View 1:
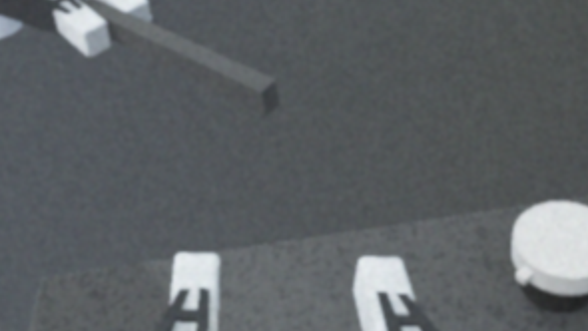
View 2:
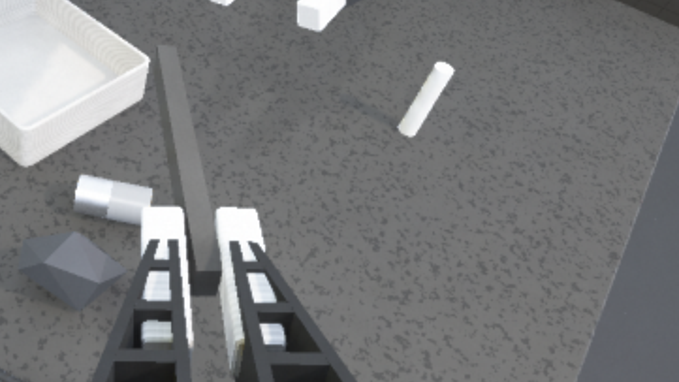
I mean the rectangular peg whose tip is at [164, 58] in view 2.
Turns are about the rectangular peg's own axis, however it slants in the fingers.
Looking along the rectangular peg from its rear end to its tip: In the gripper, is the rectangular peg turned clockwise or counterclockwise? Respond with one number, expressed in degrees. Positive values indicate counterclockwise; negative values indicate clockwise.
-6
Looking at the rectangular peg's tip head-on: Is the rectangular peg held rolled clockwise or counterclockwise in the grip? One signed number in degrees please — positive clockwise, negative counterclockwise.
-6
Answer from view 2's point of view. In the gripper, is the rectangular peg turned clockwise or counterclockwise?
Clockwise
